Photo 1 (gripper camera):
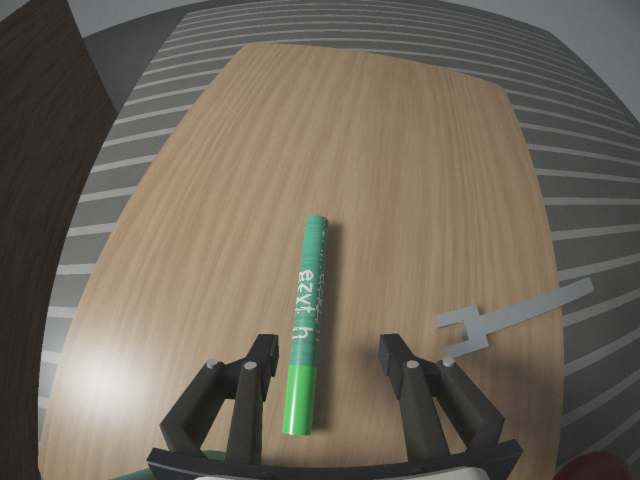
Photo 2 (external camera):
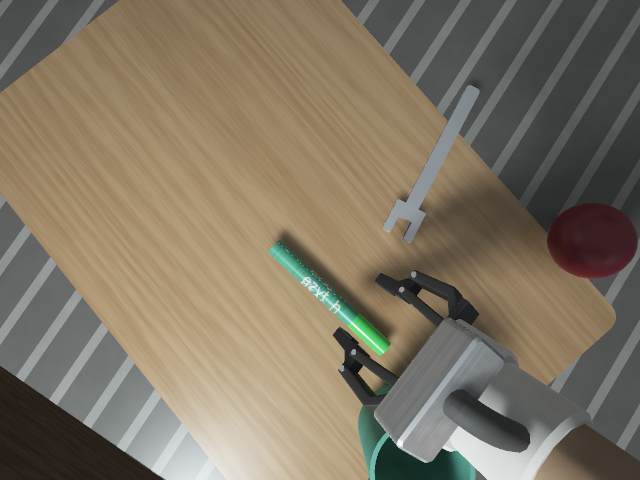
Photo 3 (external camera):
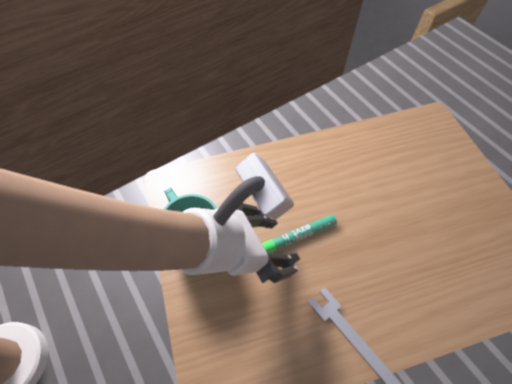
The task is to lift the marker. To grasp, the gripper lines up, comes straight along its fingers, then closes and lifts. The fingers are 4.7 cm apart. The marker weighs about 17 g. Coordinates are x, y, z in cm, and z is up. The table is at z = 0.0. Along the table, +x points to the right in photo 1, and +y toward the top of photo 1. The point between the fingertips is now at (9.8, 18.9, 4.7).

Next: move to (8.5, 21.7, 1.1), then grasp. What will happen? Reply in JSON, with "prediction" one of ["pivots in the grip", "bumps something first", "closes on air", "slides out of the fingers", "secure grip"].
{"prediction": "secure grip"}

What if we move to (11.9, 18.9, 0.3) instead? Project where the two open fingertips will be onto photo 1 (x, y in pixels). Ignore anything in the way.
(323, 357) and (399, 355)

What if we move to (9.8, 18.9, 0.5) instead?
(286, 356) and (365, 356)
